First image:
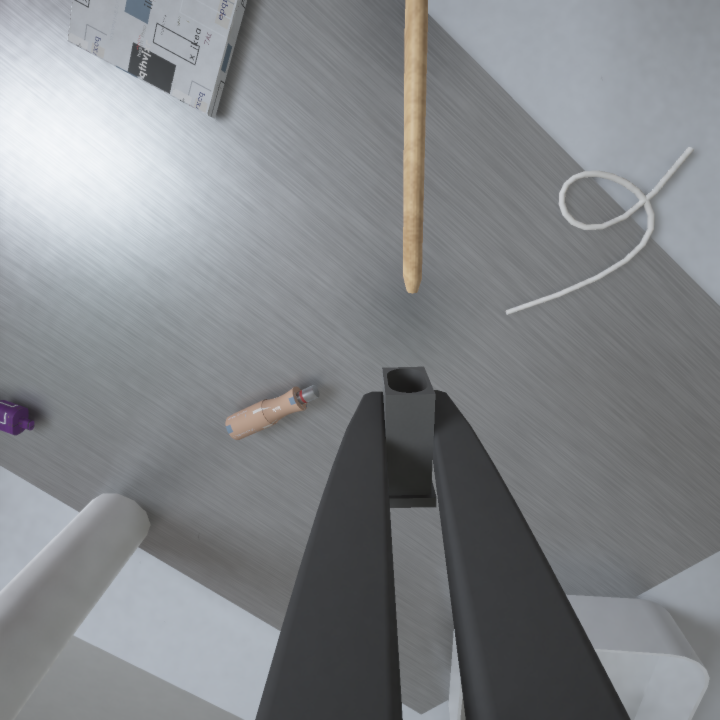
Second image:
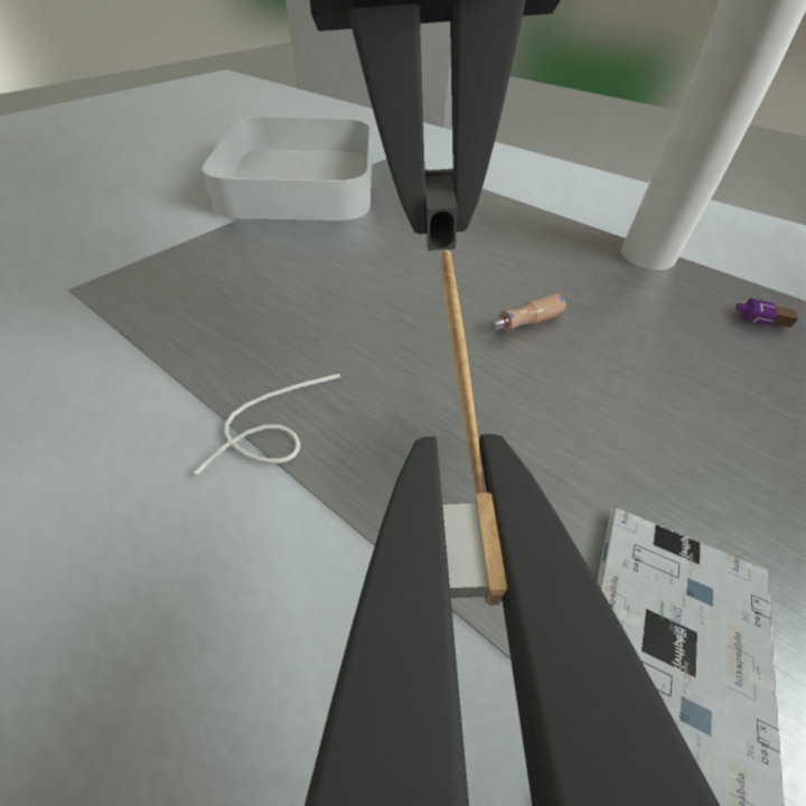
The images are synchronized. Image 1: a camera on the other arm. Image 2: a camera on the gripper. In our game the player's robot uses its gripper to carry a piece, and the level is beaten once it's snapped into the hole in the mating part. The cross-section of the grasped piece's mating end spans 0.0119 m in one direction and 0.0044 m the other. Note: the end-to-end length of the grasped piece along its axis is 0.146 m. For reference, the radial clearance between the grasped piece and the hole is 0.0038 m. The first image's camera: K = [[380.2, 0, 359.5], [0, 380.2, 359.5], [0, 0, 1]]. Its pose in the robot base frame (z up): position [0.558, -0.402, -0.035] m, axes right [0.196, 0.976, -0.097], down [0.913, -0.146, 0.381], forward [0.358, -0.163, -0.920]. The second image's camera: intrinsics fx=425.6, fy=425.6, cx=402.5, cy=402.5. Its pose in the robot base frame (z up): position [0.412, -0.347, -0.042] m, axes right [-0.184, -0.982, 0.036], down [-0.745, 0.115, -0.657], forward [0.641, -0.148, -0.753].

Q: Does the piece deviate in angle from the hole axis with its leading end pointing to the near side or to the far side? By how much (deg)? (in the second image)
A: 0.0 deg

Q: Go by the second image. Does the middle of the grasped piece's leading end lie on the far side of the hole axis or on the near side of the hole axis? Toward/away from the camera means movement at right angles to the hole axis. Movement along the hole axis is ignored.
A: Near side

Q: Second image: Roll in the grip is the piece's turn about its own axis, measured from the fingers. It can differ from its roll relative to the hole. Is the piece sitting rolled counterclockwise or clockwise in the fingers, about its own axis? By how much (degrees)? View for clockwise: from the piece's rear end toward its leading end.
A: 0.0 deg

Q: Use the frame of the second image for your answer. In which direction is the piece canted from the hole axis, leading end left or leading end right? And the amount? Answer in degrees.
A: 0.1 deg left

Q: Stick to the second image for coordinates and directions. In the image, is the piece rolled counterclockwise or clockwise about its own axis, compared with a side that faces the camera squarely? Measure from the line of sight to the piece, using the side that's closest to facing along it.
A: Clockwise

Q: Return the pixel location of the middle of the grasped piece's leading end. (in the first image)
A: (411,290)

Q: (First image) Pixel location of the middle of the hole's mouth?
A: (406,379)

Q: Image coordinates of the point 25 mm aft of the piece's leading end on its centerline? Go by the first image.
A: (413,195)

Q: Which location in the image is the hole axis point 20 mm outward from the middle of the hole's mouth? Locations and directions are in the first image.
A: (407,318)

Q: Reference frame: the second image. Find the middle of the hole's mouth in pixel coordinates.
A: (442,230)

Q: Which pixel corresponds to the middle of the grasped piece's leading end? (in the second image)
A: (445,257)

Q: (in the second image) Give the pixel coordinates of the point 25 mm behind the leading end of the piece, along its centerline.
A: (450,291)

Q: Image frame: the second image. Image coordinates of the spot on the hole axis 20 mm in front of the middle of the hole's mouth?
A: (445,252)

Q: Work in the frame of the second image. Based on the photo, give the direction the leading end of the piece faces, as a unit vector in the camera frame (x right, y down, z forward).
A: [-0.02, -0.78, 0.63]

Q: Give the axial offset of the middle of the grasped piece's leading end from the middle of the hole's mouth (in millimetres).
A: 28.8

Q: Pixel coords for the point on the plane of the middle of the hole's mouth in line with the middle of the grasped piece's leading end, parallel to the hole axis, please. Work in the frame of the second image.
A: (440,224)

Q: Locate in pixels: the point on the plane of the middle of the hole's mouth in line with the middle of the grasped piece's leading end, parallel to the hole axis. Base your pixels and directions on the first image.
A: (410,383)

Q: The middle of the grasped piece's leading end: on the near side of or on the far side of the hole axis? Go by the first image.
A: Near side

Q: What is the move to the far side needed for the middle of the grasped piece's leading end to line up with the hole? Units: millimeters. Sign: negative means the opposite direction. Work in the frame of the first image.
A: 2.6
